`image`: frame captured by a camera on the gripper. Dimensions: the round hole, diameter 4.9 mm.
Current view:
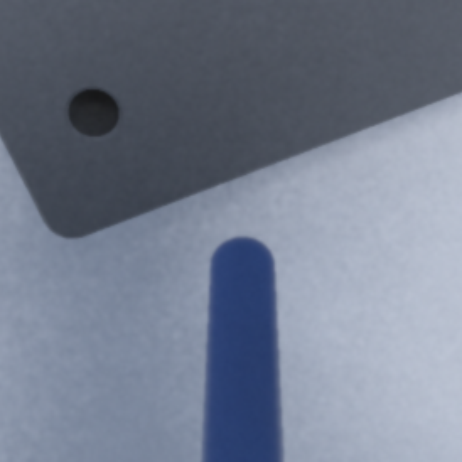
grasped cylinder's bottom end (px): (242, 266)
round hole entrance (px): (93, 114)
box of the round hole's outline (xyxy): [67, 90, 118, 138]
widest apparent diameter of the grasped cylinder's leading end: 65 px
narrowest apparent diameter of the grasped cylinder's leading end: 58 px
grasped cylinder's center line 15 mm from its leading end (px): (242, 370)
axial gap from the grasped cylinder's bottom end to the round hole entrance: 39.6 mm
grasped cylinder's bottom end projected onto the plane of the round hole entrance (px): (242, 83)
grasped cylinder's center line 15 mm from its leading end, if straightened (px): (242, 370)
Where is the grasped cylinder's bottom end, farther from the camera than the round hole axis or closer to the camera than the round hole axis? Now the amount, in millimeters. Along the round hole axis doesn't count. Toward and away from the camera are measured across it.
5.1 mm closer
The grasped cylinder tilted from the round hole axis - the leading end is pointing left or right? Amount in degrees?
0.0°
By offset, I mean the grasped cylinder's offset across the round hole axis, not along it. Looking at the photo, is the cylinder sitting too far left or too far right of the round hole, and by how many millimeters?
Too far right, 13.7 mm
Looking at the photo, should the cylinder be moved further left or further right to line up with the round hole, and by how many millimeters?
Further left, 13.7 mm
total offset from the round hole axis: 14.7 mm
